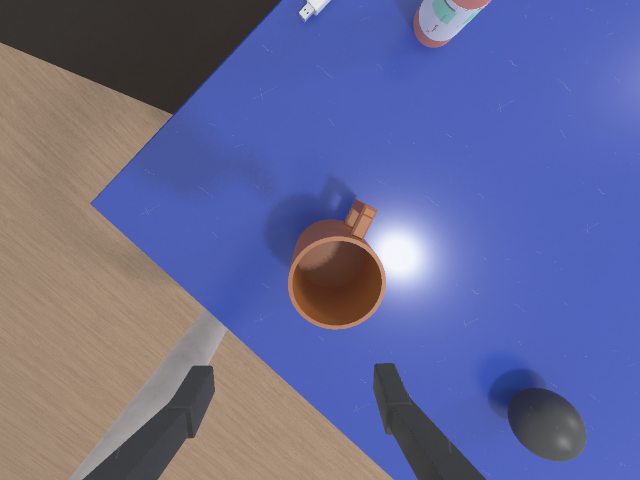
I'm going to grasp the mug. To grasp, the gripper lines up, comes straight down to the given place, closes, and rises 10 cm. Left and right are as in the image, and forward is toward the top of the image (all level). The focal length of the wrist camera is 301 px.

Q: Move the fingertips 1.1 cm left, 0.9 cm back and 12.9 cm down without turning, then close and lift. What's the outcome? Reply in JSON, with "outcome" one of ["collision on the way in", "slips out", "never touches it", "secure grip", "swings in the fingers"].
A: {"outcome": "secure grip"}
